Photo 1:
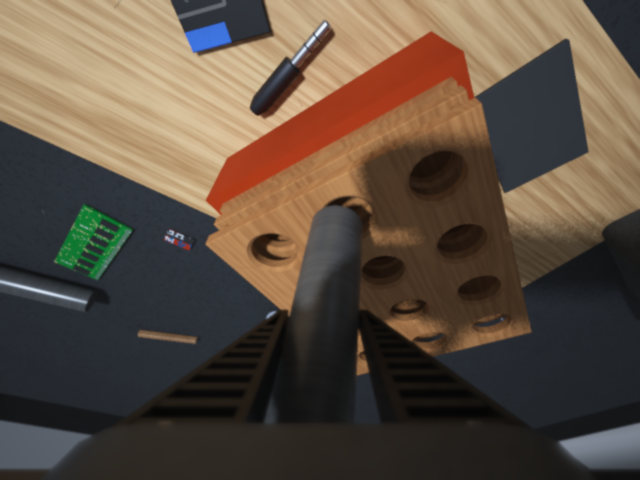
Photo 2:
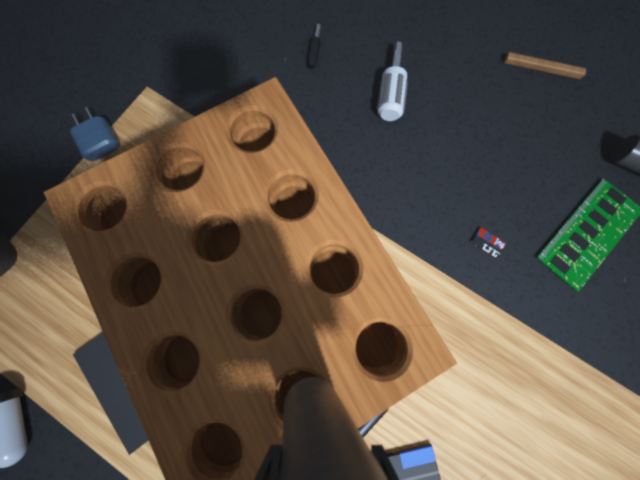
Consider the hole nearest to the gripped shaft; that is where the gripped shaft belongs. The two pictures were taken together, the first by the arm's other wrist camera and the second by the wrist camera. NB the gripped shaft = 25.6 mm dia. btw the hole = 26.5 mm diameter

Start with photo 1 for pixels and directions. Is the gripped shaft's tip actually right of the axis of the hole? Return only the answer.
no
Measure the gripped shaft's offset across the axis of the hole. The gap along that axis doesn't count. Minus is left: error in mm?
-5.7 mm
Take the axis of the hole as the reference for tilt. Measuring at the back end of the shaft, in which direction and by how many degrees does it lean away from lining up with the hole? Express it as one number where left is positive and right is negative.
+7°
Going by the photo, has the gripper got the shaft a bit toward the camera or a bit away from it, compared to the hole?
A bit toward the camera, 1.4 mm.
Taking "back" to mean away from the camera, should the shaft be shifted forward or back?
back
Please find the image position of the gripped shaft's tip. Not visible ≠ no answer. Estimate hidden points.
[336, 226]
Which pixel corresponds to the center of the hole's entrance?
[347, 220]
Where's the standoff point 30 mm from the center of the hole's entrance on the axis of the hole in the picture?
[351, 262]
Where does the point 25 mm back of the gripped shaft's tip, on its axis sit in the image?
[331, 263]
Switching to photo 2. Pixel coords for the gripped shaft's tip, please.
[311, 406]
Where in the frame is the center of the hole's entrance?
[300, 400]
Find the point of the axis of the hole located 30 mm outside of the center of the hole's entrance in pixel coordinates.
[294, 424]
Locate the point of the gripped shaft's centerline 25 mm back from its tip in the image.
[316, 426]
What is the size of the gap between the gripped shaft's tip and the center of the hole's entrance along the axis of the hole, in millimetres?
6.0
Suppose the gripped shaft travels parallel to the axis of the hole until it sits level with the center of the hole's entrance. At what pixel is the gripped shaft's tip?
[312, 402]
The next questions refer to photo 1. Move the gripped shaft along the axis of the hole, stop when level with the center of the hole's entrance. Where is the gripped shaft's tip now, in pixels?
[336, 219]
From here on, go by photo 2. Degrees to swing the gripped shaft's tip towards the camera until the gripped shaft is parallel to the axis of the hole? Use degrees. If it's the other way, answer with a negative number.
2
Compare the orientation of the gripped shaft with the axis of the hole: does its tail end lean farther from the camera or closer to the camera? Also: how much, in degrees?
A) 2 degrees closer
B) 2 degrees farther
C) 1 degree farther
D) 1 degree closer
A
